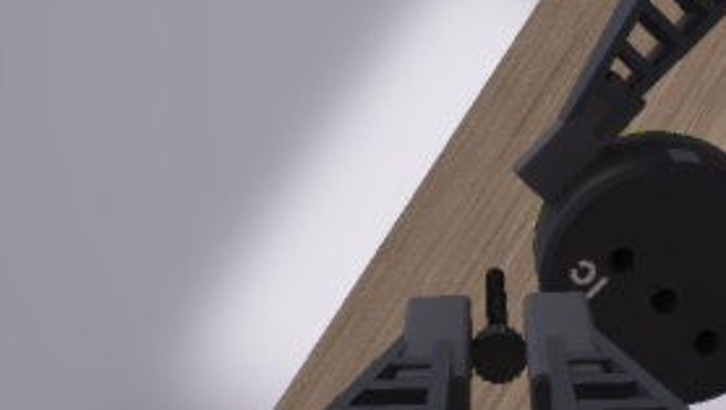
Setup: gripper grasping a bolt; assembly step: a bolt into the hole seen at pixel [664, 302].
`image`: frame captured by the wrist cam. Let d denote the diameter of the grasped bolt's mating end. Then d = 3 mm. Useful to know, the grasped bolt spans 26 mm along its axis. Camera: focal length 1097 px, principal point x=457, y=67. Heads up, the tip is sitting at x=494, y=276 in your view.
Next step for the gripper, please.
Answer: Shift the bolt 24.6 mm right and 16.4 mm away from the camera. Then guide it straight in.
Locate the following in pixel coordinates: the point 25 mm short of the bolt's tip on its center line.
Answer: x=498, y=354
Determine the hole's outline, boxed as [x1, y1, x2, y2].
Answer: [651, 290, 678, 315]
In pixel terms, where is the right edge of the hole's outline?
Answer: x=678, y=299
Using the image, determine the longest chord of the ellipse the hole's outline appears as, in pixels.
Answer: 27 px
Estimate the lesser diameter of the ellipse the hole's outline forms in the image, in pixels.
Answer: 25 px
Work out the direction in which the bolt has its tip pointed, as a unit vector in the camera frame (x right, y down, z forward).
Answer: [0.01, -0.21, 0.98]
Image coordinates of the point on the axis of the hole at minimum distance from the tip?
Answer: x=680, y=340
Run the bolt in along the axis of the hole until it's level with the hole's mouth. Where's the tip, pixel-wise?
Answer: x=493, y=243
